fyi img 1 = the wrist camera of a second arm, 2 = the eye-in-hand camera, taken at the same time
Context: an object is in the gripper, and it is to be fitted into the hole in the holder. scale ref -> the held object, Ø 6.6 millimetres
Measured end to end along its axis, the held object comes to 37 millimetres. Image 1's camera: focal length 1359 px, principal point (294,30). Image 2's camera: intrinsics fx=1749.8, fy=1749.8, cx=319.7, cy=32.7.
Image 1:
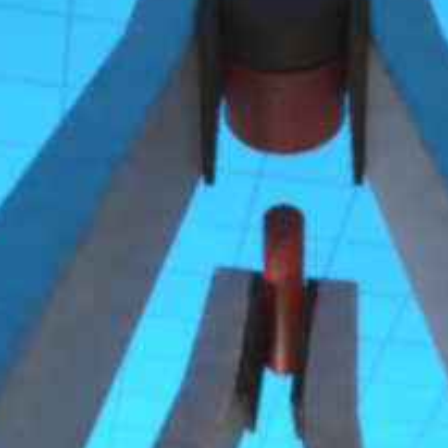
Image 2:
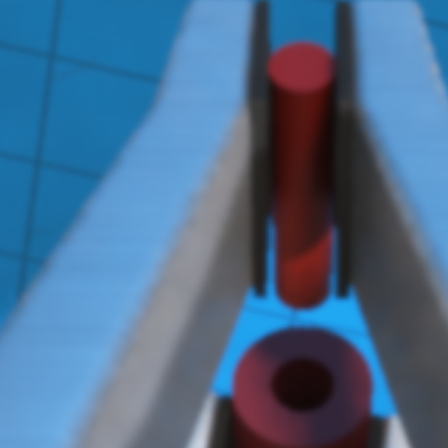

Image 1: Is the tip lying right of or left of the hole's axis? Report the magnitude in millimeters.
left, 0.3 mm
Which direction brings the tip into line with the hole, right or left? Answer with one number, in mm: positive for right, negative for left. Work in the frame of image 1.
0.3
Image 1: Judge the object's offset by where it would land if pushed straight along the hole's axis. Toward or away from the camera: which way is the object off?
Toward the camera
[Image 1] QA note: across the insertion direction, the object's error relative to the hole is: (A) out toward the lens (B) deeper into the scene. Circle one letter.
A
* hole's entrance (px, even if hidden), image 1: (284,109)
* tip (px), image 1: (283,220)
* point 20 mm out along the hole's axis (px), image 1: (285,202)
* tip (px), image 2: (303,287)
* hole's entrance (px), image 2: (302,384)
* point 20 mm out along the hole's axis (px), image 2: (302,288)
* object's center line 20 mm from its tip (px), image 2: (302,174)
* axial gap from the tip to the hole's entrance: 22.3 mm
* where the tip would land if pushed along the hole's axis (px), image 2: (303,395)
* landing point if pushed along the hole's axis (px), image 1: (282,117)
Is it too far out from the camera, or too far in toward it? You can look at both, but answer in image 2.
Too far in toward the camera, 1.5 mm.
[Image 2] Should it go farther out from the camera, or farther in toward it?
Farther out from the camera, 1.5 mm.
